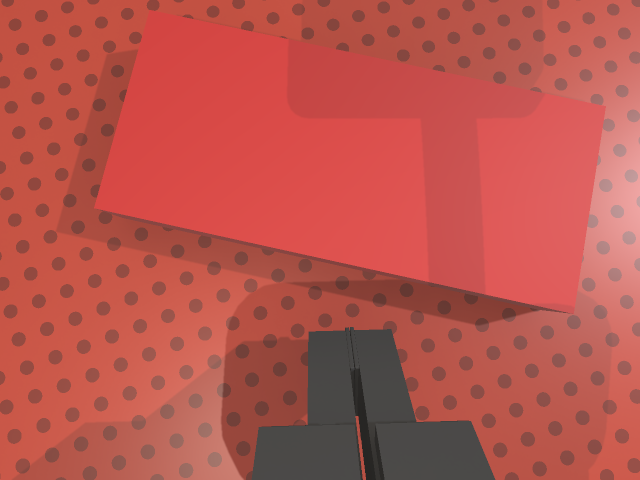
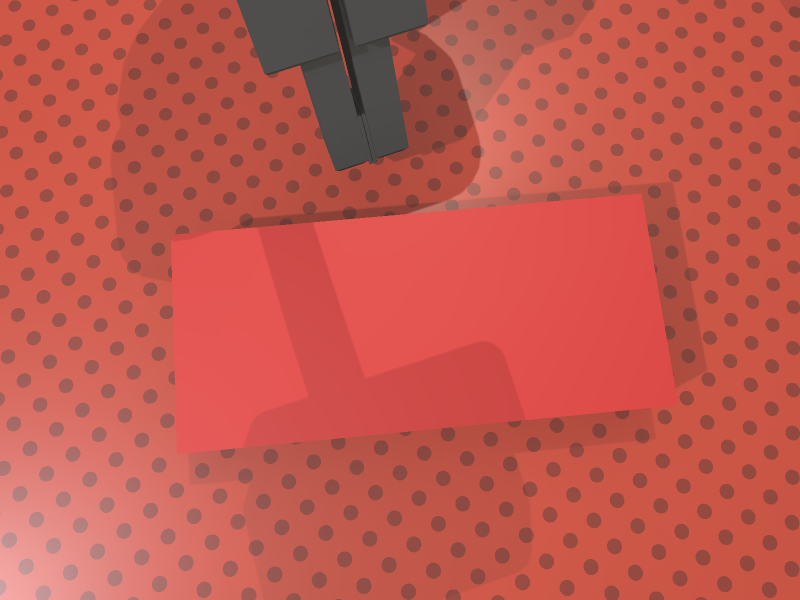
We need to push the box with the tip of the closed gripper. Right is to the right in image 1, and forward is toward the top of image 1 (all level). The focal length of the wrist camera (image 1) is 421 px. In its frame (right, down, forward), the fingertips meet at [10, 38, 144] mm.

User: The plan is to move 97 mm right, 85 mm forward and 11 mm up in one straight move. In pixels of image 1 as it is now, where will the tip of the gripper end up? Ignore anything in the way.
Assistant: [638, 98]

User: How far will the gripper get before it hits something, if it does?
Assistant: About 24 mm

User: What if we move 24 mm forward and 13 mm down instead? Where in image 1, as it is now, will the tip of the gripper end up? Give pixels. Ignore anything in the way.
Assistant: [346, 279]
